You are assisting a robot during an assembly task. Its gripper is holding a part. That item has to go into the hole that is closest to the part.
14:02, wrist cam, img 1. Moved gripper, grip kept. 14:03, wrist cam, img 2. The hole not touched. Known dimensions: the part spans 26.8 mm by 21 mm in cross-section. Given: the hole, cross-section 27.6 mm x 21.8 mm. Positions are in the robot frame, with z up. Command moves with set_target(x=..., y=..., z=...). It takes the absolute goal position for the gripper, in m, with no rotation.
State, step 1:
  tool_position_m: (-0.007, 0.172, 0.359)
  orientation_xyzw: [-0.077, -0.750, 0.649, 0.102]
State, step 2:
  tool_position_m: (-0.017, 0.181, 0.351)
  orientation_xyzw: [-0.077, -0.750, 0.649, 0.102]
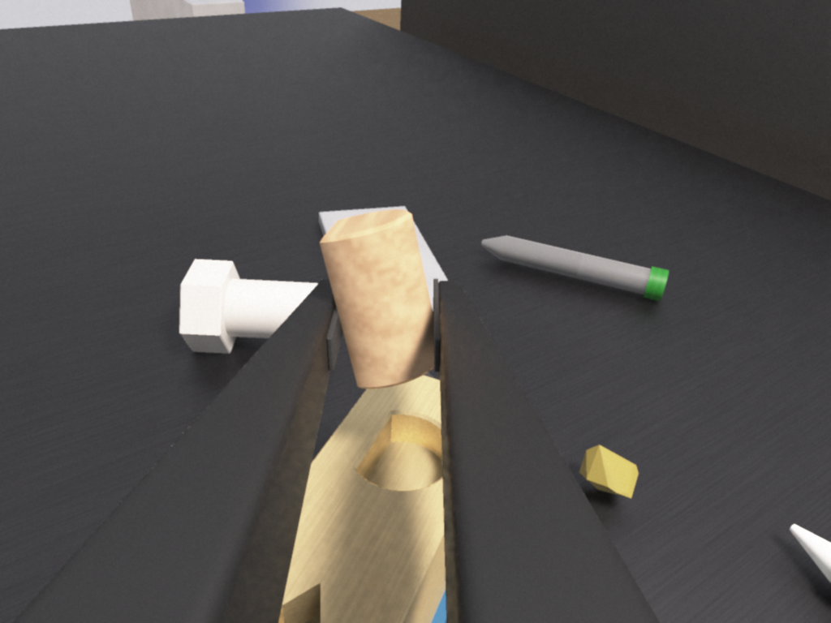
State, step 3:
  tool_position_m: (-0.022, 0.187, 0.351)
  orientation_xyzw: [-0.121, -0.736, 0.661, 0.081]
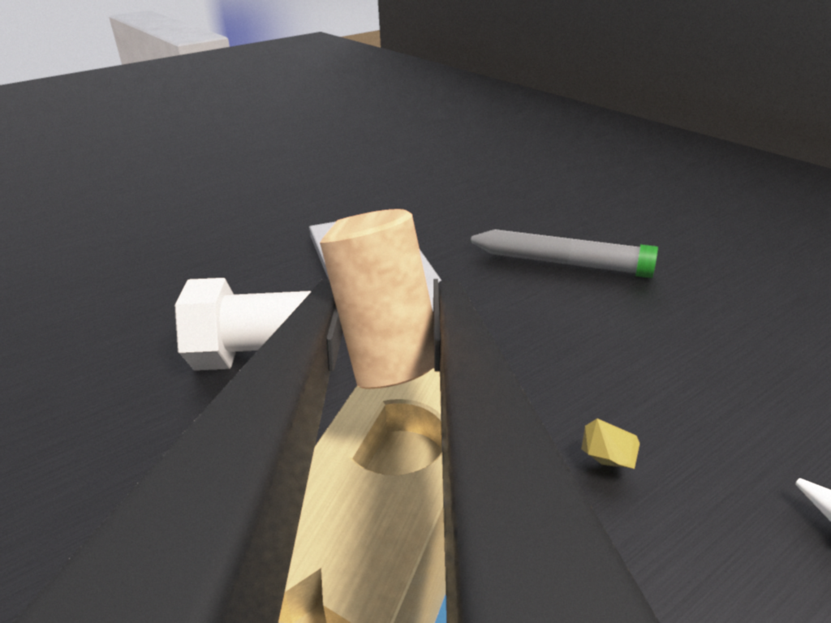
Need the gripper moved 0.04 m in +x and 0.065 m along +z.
set_target(x=0.018, y=0.187, z=0.416)

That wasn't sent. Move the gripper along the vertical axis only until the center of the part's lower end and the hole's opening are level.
set_target(x=-0.022, y=0.187, z=0.330)

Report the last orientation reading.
[-0.121, -0.736, 0.661, 0.081]

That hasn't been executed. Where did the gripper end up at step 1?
(-0.007, 0.172, 0.359)
